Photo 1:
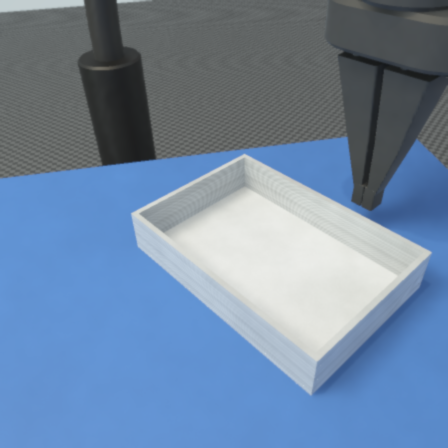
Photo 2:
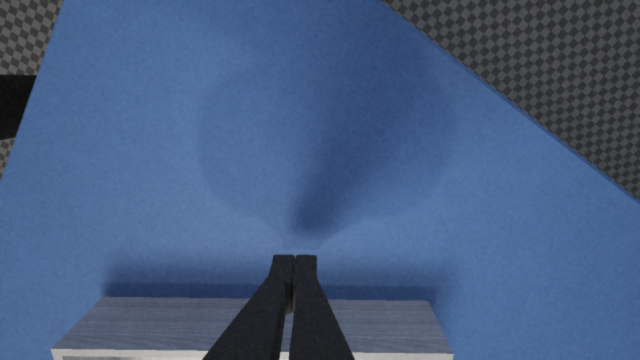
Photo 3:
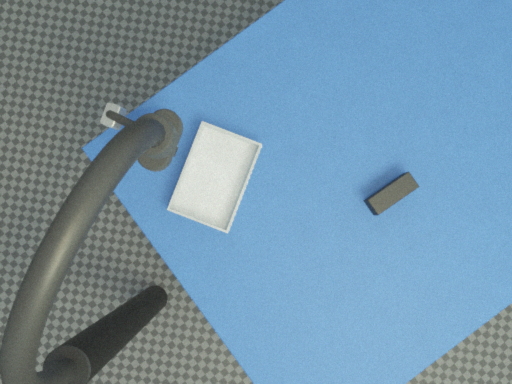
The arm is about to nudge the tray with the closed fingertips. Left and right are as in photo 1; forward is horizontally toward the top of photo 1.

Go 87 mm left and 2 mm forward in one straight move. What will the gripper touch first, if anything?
The tray
